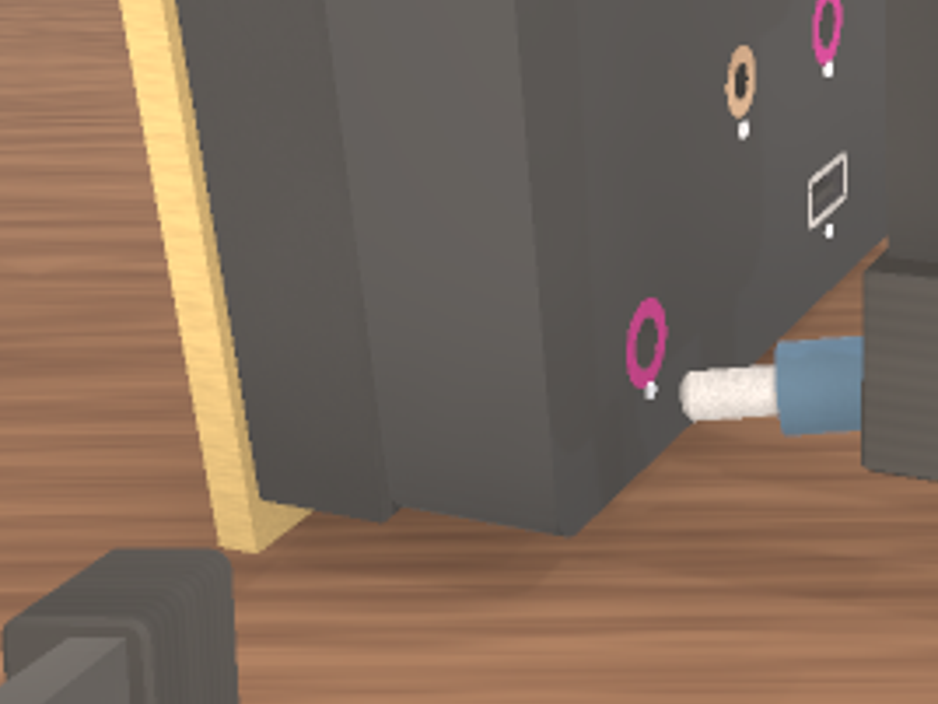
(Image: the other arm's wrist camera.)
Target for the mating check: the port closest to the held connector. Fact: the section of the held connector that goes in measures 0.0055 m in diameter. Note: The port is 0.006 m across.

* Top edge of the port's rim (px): (650, 316)
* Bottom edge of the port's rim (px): (642, 369)
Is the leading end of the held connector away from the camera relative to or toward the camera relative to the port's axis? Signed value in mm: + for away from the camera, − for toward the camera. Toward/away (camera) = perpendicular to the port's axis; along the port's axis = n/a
-2.4
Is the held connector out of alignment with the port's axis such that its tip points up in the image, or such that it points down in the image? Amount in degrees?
Down, 13°
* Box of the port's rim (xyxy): [634, 316, 657, 369]
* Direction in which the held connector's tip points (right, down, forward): [-0.98, 0.06, 0.19]
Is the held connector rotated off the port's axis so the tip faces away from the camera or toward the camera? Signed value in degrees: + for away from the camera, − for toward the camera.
-13
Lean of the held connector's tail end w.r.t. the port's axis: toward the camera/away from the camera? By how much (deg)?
Away, 13°
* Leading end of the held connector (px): (684, 397)
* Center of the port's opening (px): (646, 343)
